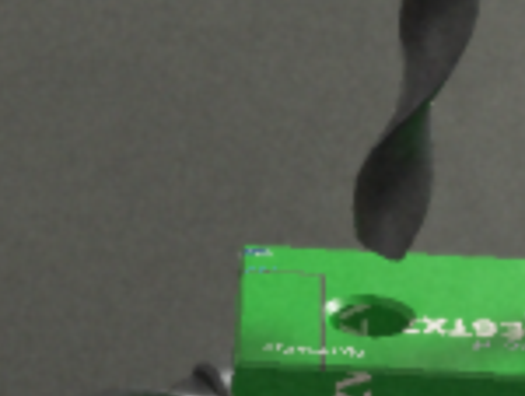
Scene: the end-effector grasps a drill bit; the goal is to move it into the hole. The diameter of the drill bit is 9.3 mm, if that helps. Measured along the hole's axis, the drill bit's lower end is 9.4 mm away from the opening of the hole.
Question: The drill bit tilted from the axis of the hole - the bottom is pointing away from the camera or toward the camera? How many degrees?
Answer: Toward, 6 degrees
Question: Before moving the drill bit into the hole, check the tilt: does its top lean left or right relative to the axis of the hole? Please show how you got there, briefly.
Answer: Bottom at (378, 246)
20 mm back along its center line: (418, 89)
If it were straight, that would be at (390, 91)
The difference has a component of 28.0 px right
At about 8.47 px/mm, that's 28.0 / 8.47 = 3.3 mm
Its top leans asin(3.3 / 20) = 9° that way, so its bottom points left
Answer: Right
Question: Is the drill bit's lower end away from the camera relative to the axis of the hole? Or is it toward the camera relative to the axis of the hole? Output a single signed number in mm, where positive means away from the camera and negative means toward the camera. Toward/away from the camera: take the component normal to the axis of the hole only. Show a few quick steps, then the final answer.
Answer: Bottom at (378, 246), hole at (369, 315)
Gap along the axis ≈ 9.4 mm
Pushed straight in, it lands at (372, 318)
Its miss has a component of 2.4 px toward the camera
Scale that way ≈ 3.71 px/mm
Offset = 2.4 / 3.71 = 0.6 mm
Answer: -0.6
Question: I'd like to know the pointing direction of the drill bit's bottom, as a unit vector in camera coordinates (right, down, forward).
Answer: [-0.25, 0.95, 0.17]
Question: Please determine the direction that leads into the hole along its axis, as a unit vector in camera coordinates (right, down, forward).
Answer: [-0.08, 0.95, 0.29]
